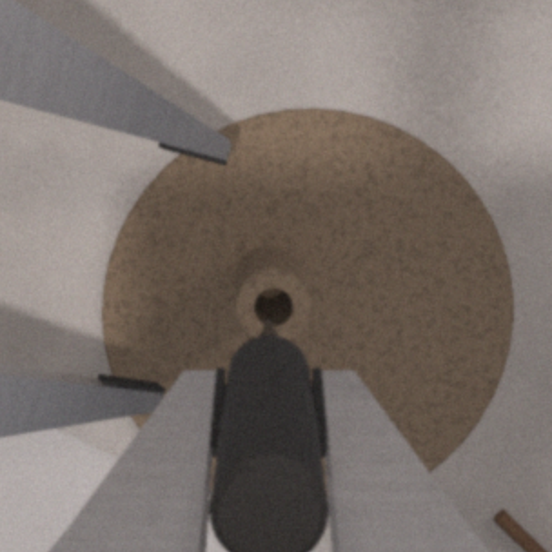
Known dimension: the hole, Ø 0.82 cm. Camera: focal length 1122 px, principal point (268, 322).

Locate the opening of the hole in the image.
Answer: (273, 307)
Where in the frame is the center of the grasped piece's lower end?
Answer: (268, 323)
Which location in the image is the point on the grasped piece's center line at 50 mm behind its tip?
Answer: (268, 399)
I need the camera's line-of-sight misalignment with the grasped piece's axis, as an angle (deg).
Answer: 12 degrees
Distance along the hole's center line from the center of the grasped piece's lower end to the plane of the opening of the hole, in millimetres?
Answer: Hard to tell from nearly end-on: about 24 to 49 mm. A look from the side would help.
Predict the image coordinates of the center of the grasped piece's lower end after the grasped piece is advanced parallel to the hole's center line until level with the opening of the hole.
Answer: (264, 295)
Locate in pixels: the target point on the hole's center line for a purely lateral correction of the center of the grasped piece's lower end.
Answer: (279, 336)
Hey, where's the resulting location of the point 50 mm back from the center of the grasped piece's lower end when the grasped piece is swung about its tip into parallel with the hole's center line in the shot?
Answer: (279, 393)
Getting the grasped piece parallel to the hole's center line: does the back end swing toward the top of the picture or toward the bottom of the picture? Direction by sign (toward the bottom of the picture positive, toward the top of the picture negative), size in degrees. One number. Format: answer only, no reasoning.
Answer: -1
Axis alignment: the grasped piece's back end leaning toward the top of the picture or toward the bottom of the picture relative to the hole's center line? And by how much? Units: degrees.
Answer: down, 1 degree
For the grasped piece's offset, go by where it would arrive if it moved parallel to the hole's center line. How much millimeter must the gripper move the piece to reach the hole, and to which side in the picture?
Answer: 1.9 mm to the right
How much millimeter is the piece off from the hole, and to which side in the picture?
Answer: 1.9 mm to the left
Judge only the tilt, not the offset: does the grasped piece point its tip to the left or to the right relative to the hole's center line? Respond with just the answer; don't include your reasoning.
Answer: right
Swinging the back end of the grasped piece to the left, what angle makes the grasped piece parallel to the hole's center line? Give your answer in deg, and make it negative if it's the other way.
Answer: -2
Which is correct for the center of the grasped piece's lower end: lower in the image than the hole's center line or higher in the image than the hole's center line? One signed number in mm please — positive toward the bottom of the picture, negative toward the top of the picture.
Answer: -2.5
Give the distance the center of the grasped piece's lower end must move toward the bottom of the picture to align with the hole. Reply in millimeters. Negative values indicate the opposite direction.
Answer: 2.5
